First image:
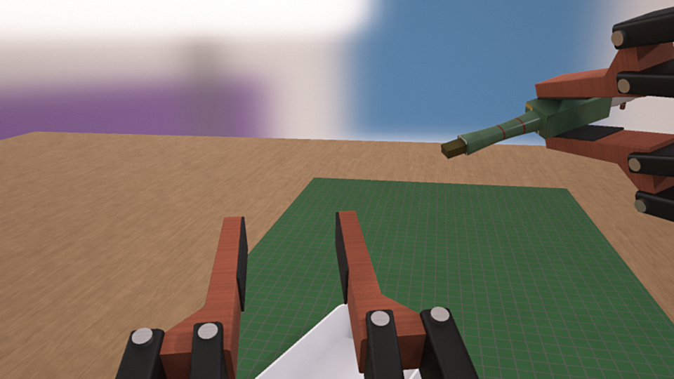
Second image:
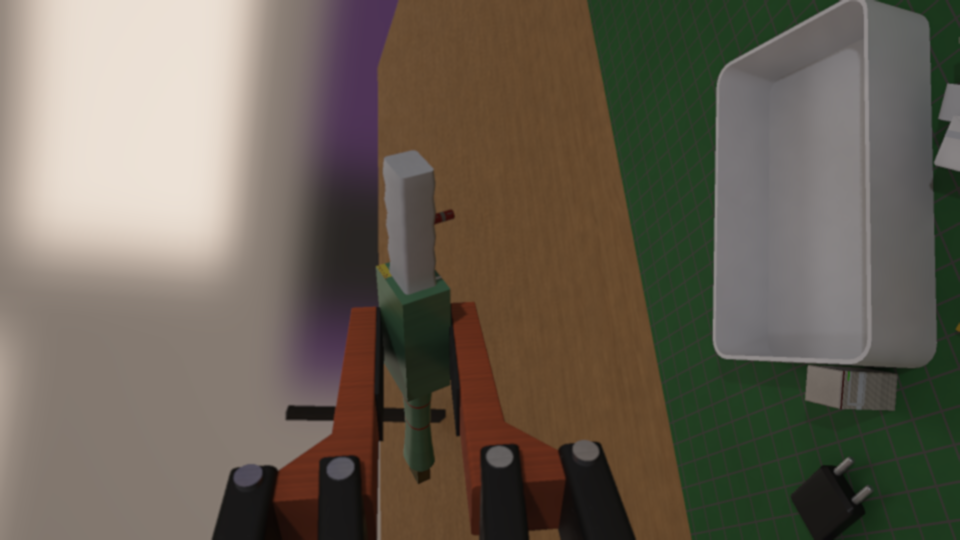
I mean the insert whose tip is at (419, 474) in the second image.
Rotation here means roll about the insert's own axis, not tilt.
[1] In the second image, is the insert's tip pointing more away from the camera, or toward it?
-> Away
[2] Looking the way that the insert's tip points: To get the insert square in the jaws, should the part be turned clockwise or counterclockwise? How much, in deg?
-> Clockwise, 23°
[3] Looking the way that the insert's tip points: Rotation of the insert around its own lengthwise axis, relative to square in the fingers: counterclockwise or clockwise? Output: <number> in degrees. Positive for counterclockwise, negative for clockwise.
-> 23
